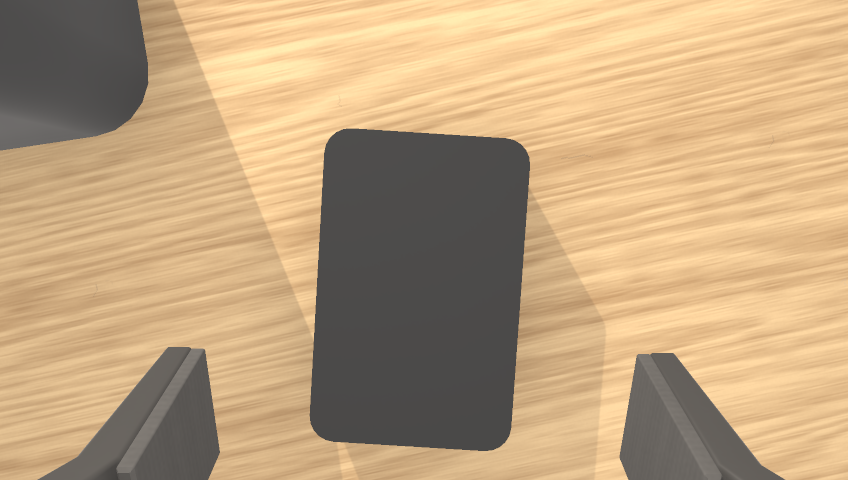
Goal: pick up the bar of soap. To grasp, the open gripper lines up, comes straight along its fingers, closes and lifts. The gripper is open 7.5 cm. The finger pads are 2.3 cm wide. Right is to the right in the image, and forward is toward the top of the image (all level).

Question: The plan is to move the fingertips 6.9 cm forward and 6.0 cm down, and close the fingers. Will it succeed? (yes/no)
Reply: no

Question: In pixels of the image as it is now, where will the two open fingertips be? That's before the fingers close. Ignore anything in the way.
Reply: (283, 83) and (558, 87)

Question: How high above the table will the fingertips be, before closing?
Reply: 2.9 cm

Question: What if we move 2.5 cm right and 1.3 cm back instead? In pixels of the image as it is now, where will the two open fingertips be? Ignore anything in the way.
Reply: (350, 473) and (760, 478)

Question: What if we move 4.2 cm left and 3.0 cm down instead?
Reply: (73, 361) and (400, 365)

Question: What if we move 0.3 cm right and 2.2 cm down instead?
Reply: (261, 370) and (607, 374)

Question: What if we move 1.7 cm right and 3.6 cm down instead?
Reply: (334, 355) and (647, 358)
